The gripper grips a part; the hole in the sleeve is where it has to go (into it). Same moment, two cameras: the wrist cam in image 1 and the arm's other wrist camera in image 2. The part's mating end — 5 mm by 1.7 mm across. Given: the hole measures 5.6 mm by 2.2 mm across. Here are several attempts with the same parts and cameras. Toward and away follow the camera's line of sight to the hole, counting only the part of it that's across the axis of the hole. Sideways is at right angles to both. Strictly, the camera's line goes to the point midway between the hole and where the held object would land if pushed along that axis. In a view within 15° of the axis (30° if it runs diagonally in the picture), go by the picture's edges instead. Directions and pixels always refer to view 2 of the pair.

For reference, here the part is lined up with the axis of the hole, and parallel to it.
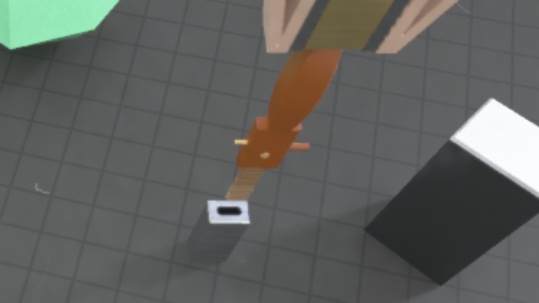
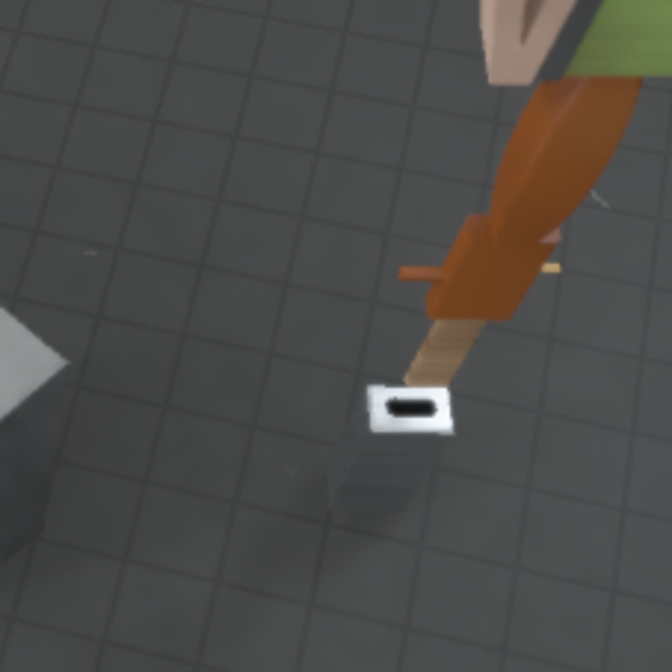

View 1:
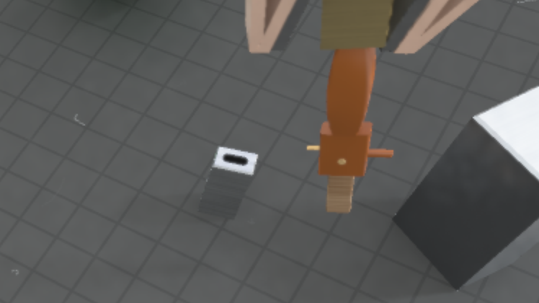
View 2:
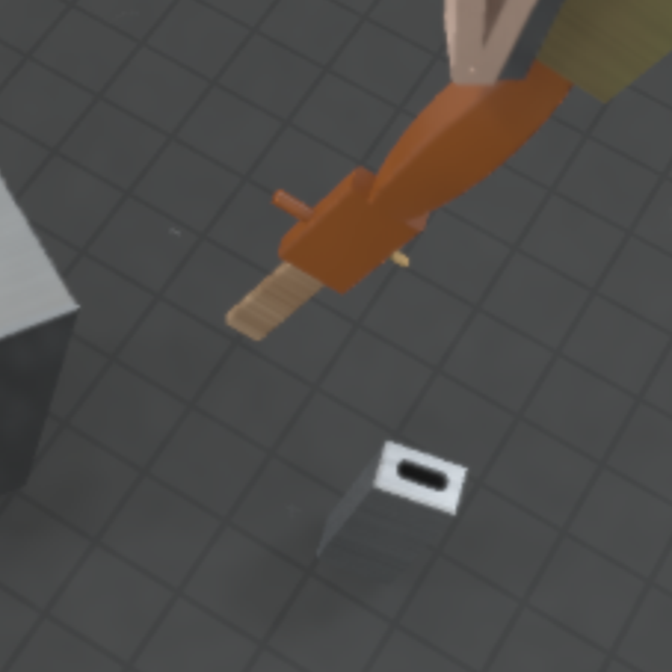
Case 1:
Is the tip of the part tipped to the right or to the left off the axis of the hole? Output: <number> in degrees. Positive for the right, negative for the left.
-16
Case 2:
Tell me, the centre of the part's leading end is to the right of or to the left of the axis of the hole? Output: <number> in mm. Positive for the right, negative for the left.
-26.4
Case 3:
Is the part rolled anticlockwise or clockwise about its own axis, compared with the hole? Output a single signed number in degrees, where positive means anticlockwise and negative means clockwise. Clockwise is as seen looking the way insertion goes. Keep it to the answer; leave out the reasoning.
0
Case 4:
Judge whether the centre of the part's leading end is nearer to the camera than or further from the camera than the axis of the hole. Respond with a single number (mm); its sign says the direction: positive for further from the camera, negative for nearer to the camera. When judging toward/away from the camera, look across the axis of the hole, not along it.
+3.7

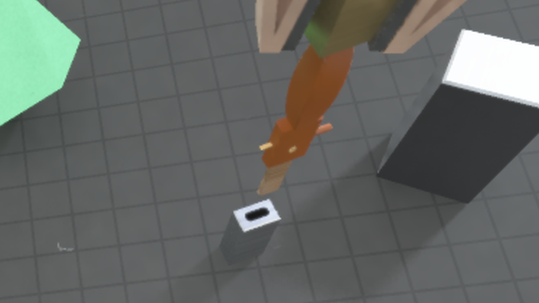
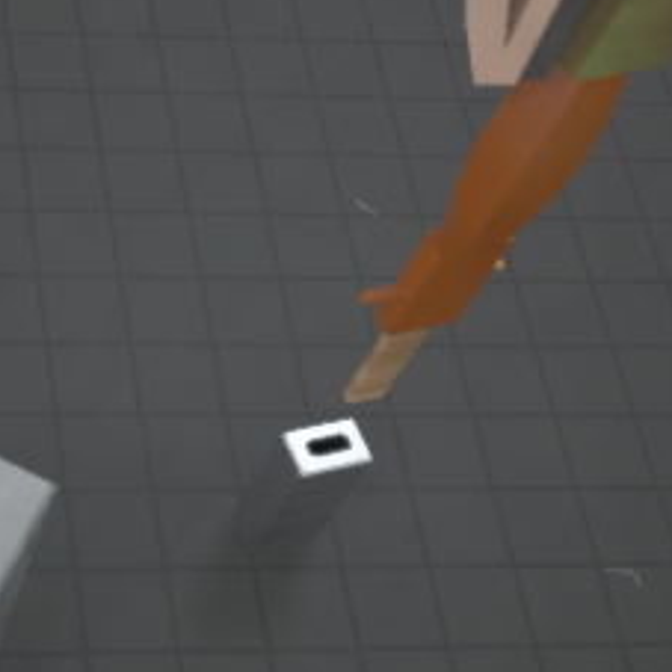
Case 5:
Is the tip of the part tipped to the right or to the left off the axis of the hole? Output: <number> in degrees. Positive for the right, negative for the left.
0
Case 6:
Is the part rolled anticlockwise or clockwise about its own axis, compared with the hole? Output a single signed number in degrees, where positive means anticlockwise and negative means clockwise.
0
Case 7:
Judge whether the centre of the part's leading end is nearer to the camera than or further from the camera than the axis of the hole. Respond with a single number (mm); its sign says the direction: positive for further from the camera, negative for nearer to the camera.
-0.2
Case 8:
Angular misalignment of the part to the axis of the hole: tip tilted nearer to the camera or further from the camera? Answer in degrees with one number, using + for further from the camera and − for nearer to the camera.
0

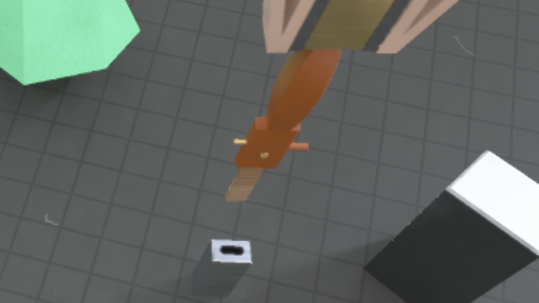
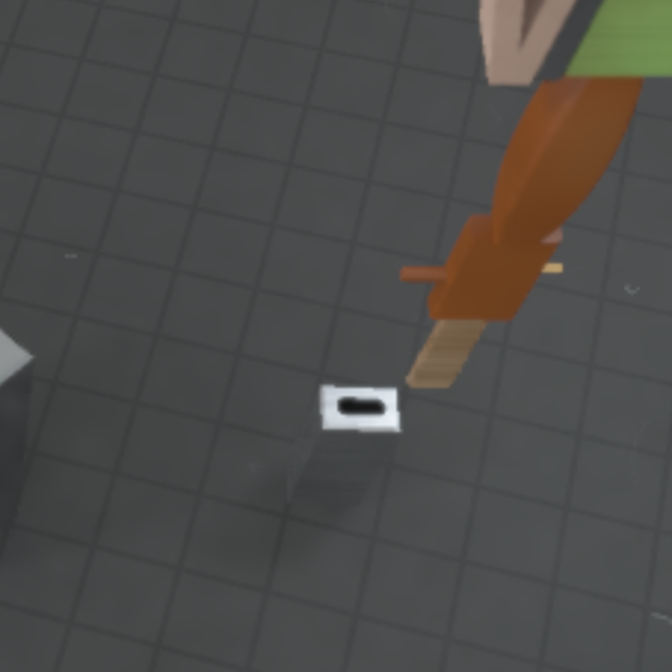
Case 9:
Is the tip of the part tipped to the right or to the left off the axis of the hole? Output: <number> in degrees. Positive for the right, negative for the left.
0
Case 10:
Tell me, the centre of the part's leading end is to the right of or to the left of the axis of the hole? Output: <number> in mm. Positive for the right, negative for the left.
+5.7
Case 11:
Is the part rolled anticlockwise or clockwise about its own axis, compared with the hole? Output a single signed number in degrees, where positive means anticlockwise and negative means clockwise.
+1
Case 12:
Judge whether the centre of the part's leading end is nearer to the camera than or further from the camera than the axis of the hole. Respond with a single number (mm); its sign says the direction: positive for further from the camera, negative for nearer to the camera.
-3.7

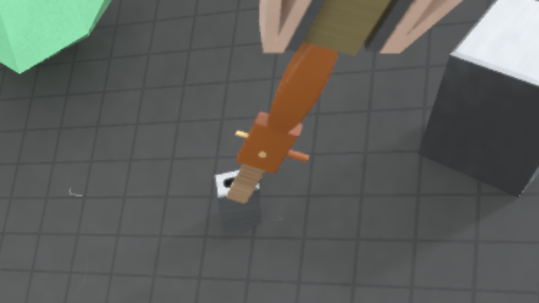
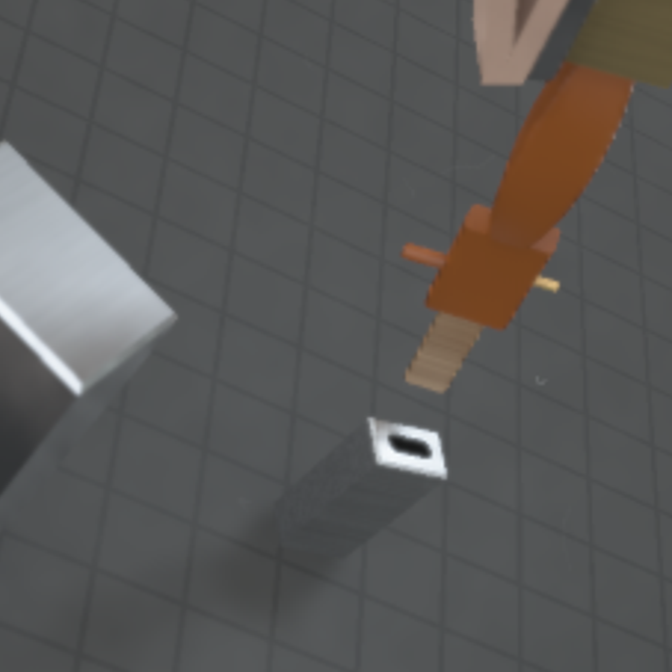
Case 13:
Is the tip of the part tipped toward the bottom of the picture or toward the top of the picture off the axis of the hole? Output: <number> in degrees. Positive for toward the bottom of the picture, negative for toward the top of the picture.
+12
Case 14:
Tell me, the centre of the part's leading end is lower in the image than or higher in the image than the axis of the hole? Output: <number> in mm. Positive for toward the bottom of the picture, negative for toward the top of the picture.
-4.5
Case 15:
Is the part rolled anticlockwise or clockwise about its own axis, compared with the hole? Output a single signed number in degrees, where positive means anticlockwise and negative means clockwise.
-23
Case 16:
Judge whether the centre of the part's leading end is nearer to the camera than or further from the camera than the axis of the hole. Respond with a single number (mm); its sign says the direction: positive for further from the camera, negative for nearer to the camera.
+5.0
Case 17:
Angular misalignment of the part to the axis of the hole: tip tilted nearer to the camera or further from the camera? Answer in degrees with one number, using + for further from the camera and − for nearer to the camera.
+18

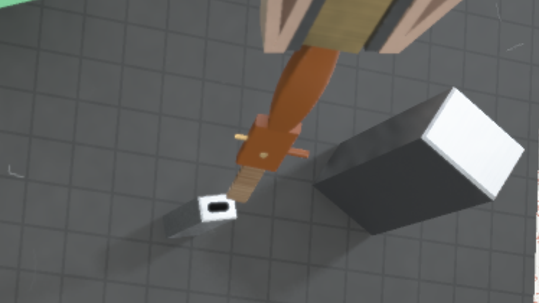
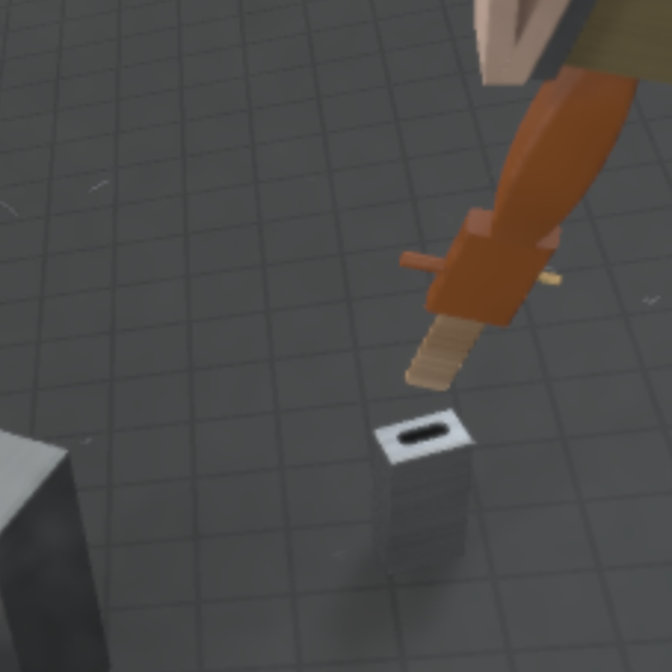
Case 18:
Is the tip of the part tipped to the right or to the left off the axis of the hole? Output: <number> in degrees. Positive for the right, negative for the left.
-16
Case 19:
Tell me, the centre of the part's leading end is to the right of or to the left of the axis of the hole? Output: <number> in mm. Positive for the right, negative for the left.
0.0
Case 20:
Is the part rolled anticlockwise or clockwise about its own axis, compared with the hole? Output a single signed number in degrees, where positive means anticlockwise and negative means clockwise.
-25
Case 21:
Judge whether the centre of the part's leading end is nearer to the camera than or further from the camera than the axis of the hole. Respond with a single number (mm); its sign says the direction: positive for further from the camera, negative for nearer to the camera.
0.0
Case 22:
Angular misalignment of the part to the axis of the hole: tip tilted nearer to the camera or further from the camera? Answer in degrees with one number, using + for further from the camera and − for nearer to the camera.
+15
